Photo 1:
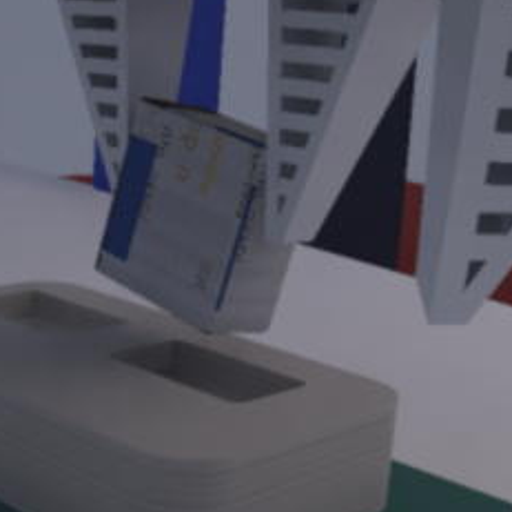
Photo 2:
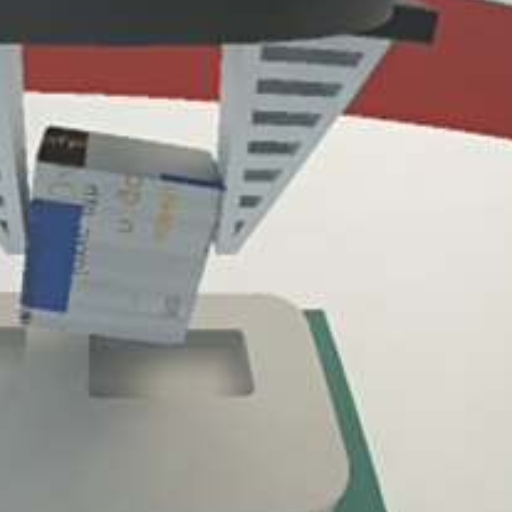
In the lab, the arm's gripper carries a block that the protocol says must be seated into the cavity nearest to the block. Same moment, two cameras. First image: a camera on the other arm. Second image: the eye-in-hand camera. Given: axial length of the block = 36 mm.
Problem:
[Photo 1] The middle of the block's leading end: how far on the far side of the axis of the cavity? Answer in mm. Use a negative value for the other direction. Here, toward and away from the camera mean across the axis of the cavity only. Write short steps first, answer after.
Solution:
Photo 1: bottom at (179, 300), cavity at (204, 368)
Photo 2: bottom at (101, 310), cavity at (169, 361)
Let g be the gap along the axis, d the offset away from photo 1's camera, and s the offset to the right in photo 1
s ≈ -5.6 mm
In photo 1 it looks 12.9 mm out along the axis: 0.96 g + 0.29 d = 12.9
In photo 2 it looks -15.1 mm across the axis (right is positive): -0.78 d + 0.63 s = -15.1
Solving: g = 9.0 mm, d = 14.8 mm
Answer: 14.8
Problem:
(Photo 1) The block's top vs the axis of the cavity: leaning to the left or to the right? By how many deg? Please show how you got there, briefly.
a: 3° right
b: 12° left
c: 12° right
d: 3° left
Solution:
Bottom at (179, 300)
30 mm back along its center line: (221, 153)
If it were straight, that would be at (188, 147)
The difference has a component of 33.4 px to the right
At about 5.27 px/mm, that's 33.4 / 5.27 = 6.3 mm
Its top leans asin(6.3 / 30) = 12° that way, so its bottom points to the left
Answer: c
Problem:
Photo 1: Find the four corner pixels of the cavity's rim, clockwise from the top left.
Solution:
(102, 354), (177, 338), (311, 384), (236, 404)
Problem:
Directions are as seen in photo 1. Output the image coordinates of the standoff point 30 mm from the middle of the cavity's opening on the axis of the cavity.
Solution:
(215, 208)
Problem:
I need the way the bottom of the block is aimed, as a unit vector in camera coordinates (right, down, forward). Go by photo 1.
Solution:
[-0.27, 0.92, 0.28]
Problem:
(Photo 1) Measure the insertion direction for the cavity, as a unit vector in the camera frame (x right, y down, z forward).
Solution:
[-0.06, 0.96, 0.26]
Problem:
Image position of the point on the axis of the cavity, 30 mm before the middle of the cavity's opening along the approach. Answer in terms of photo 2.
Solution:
(178, 251)
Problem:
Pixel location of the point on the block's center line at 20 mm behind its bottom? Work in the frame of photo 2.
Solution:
(117, 227)
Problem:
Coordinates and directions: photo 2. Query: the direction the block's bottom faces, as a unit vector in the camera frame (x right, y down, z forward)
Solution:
[-0.17, 0.84, 0.51]
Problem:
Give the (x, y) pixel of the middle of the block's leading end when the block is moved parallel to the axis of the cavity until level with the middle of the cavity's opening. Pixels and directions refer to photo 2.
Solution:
(102, 339)
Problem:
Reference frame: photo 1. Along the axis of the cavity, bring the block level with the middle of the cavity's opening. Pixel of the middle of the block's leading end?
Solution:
(176, 344)
